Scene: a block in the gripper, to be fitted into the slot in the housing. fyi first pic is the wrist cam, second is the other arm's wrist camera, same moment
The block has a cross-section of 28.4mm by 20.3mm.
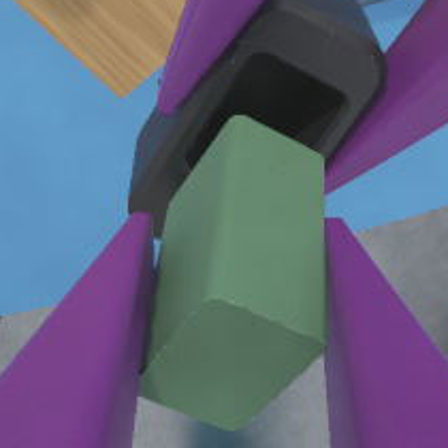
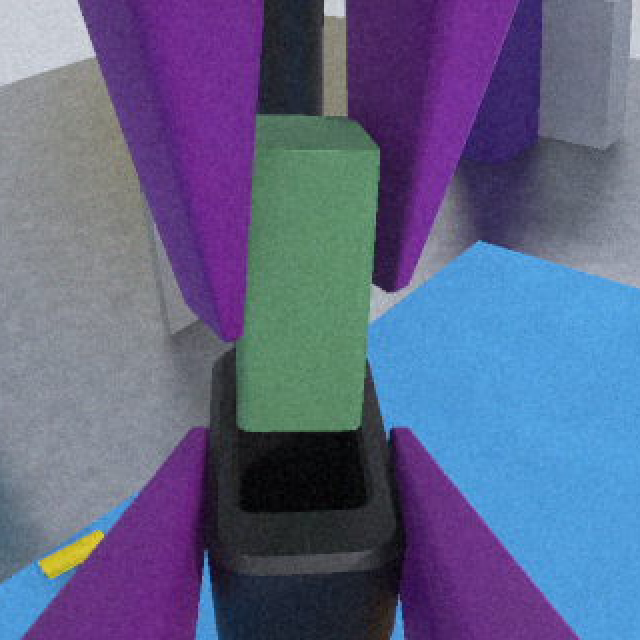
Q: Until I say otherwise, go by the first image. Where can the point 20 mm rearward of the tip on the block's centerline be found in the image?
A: [236, 255]
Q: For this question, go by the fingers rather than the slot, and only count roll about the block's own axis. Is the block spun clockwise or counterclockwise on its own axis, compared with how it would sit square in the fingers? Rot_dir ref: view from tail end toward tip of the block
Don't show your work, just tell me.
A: Clockwise
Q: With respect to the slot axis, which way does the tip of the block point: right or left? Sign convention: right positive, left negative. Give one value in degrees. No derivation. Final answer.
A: 6.6
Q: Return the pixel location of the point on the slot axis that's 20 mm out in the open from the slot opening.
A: [271, 191]
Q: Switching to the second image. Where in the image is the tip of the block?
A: [294, 388]
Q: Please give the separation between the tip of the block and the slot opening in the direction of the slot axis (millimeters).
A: 6.1
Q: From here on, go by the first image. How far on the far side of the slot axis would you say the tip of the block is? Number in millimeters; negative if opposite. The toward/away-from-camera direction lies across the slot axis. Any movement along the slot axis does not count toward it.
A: 7.1
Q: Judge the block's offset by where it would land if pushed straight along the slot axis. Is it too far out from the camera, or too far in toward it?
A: Too far out from the camera, 7.1 mm.
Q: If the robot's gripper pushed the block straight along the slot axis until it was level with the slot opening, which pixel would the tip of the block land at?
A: [243, 168]
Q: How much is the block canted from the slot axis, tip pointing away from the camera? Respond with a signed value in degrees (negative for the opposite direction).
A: -5.3
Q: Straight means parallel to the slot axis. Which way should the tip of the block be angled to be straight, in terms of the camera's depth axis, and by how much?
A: Away from the camera, 5.3°
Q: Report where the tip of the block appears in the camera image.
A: [244, 184]
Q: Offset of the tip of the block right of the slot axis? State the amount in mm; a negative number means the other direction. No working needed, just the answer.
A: -4.8
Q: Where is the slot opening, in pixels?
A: [264, 135]
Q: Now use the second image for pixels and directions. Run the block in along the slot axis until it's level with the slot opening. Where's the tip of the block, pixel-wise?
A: [294, 415]
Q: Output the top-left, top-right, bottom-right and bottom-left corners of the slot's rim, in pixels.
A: [237, 396], [349, 392], [370, 503], [237, 509]
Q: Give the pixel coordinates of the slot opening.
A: [298, 446]
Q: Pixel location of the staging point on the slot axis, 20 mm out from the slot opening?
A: [298, 352]
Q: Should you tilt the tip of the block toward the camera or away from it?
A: away
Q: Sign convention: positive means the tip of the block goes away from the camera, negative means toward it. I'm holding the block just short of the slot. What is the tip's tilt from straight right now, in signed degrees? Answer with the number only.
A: -8.2
